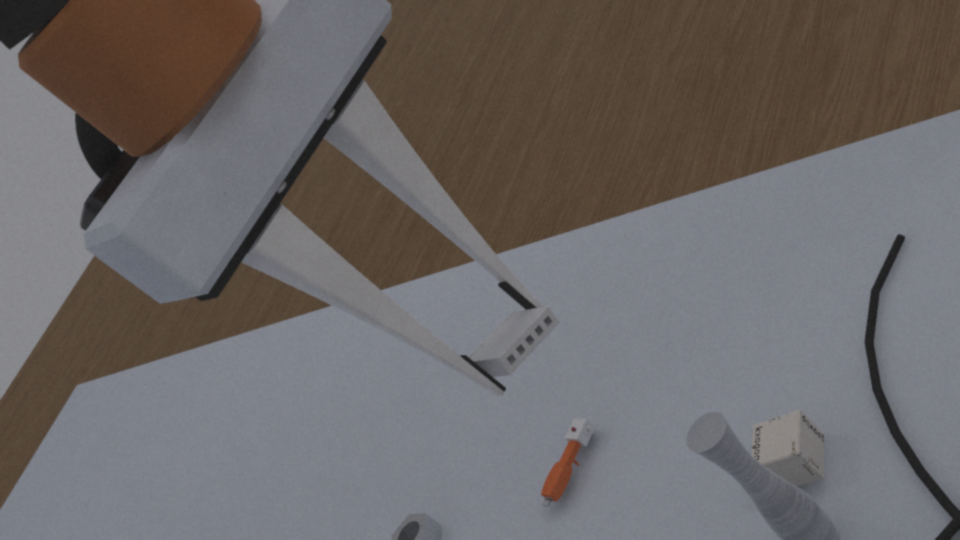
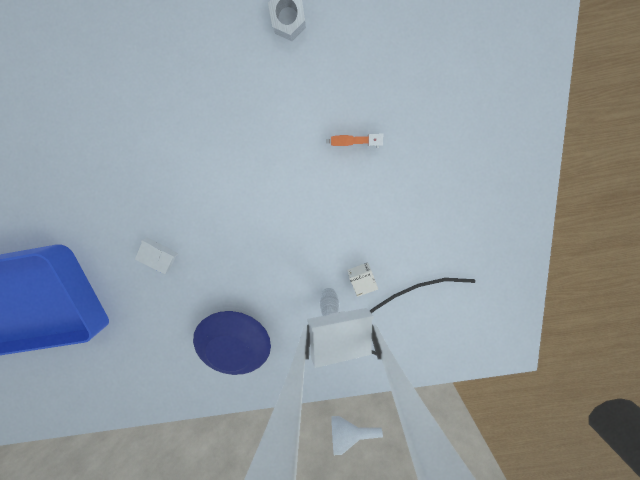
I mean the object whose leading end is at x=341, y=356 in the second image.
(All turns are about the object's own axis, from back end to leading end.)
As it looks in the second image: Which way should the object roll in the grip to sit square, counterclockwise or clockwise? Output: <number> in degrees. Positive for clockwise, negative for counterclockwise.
16
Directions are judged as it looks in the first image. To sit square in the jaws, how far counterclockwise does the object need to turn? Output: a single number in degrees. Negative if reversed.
16
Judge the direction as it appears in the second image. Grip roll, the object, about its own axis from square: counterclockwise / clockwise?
counterclockwise
